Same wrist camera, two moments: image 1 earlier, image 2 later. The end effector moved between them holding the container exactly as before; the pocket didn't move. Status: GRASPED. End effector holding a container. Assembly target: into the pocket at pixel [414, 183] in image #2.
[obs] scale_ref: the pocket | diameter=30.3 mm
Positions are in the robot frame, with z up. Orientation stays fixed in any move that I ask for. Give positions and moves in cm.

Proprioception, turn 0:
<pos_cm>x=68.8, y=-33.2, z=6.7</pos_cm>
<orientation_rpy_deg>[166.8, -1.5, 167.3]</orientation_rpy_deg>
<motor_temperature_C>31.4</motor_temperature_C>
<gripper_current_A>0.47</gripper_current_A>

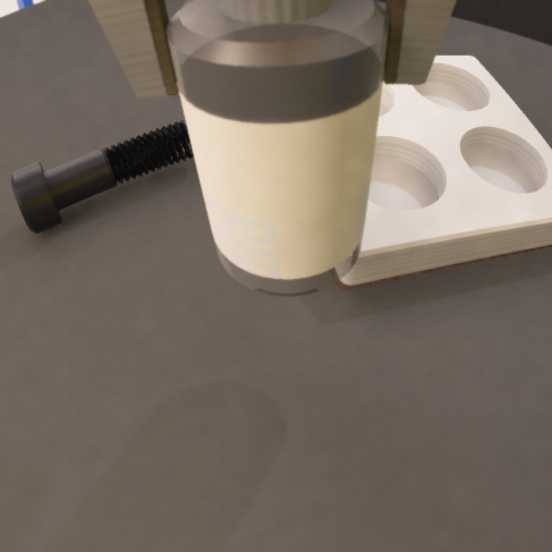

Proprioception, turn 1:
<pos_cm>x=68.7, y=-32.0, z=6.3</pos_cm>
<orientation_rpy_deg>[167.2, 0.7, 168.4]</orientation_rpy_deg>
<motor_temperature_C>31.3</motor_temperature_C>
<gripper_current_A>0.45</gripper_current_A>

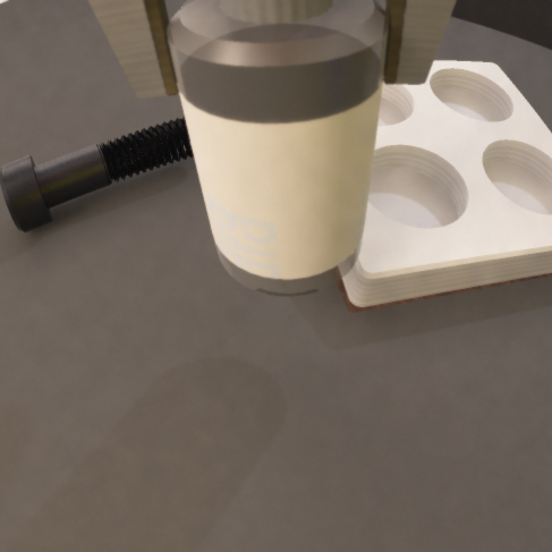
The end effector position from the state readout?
x=68.7, y=-32.0, z=6.3
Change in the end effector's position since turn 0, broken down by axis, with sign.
x=-0.1, y=1.2, z=-0.4
